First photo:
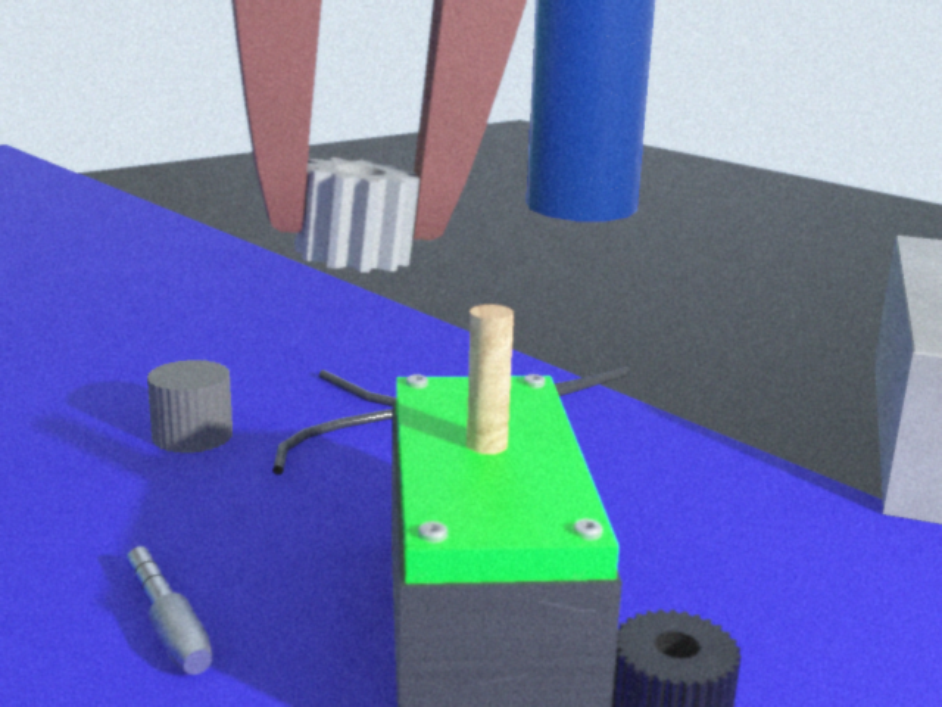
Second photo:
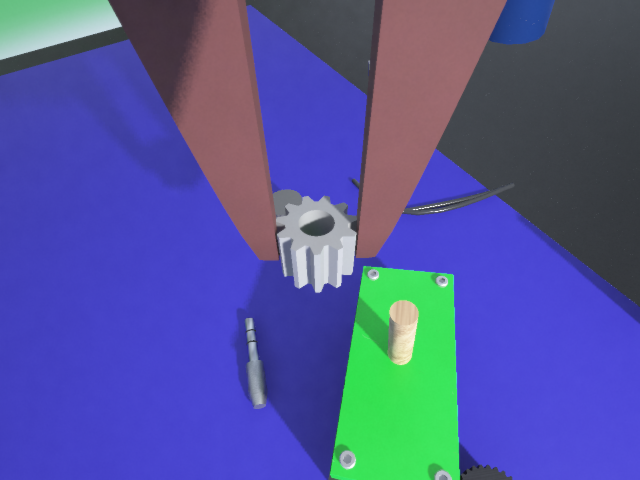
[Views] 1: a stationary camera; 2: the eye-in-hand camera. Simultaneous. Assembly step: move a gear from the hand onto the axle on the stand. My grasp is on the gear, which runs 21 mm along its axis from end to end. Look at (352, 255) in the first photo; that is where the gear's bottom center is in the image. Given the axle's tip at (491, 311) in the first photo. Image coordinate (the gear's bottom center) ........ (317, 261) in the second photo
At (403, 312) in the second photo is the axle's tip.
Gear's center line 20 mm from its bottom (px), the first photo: (360, 172)
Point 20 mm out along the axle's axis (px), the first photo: (495, 228)
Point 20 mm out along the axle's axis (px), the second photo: (407, 280)
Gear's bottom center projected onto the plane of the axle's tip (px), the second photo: (320, 277)
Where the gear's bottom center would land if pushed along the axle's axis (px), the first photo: (352, 296)

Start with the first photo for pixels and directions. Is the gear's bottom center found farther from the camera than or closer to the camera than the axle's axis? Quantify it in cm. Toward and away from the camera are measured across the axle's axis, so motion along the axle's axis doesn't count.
Farther, 0.97 cm

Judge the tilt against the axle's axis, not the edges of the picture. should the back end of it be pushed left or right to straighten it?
left

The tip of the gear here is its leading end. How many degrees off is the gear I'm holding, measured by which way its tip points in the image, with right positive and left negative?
-6.0°

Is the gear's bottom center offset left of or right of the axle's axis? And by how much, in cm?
Left, 3.30 cm

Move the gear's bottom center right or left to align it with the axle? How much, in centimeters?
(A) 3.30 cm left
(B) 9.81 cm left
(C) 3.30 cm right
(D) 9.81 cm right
C

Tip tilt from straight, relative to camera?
1.9° toward the camera.

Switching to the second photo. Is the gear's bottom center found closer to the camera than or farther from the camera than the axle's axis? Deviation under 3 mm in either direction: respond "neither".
Farther
